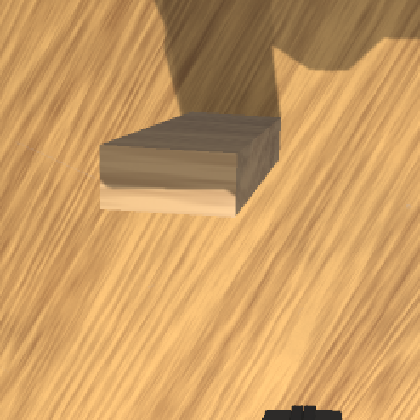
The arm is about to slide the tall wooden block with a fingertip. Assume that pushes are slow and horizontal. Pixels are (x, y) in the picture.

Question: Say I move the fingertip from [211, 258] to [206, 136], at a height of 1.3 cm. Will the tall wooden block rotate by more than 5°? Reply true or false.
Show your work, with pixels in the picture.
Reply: In the picture, it goes mostly up.
The center of mass is at [208, 153]. Projected to the push's height, it's at [228, 140].
The push's line passes left of the center of mass.
Pushing up, left of the center of mass, turns it clockwise.
Answer: true
